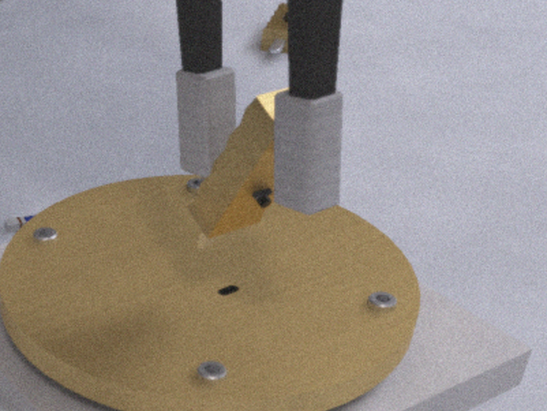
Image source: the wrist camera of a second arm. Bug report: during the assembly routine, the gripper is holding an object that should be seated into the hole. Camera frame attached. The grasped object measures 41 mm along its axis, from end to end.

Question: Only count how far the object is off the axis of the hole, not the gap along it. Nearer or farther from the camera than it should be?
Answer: nearer
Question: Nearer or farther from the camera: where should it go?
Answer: farther
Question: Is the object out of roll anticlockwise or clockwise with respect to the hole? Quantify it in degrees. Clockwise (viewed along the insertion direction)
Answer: Can't tell exactly from this view: probably between 6° clockwise and 22° anticlockwise. A closer look or another angle would help.
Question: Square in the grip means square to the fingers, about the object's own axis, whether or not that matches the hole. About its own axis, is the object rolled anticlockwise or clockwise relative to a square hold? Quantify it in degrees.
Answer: Can't tell exactly from this view: probably between 22° clockwise and 6° anticlockwise. I'd look again from closer, or from another side.
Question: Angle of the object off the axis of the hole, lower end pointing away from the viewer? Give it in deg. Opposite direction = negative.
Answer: 19
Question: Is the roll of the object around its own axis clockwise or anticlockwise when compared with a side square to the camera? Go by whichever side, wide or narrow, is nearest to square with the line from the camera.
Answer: clockwise
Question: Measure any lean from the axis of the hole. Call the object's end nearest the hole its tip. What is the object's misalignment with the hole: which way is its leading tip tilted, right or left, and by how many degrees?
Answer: Left, 19 degrees
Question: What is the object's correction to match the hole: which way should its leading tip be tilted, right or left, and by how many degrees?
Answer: Right, 19 degrees
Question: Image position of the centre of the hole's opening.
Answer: [228, 290]
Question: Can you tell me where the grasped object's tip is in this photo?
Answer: [203, 245]
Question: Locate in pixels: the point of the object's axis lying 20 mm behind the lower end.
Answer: [243, 183]
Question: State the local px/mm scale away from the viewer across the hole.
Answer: 2.5
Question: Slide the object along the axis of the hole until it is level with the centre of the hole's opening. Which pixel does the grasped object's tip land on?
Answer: [198, 295]
